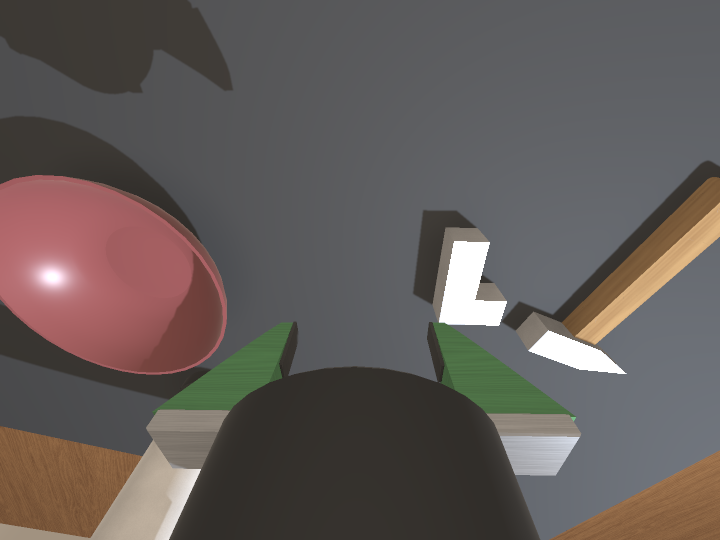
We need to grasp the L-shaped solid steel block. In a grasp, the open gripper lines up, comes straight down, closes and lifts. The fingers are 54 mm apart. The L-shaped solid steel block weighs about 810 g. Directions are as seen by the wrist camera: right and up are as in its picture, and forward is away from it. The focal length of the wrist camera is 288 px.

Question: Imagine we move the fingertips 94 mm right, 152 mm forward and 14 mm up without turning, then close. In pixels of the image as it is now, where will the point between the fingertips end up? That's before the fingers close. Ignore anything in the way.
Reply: (460, 281)

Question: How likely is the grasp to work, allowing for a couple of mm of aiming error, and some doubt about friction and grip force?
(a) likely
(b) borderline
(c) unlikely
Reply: a

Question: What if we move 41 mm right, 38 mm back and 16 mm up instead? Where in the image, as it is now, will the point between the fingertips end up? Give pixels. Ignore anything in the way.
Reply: (506, 302)

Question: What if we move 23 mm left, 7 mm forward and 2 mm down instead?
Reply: (311, 331)

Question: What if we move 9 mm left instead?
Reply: (340, 329)

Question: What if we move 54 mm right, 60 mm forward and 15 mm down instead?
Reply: (448, 333)

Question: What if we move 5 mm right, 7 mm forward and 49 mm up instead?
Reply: (373, 216)

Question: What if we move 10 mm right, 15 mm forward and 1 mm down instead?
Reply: (383, 325)

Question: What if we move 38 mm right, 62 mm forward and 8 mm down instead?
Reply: (420, 322)

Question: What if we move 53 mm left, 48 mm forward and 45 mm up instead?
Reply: (270, 236)
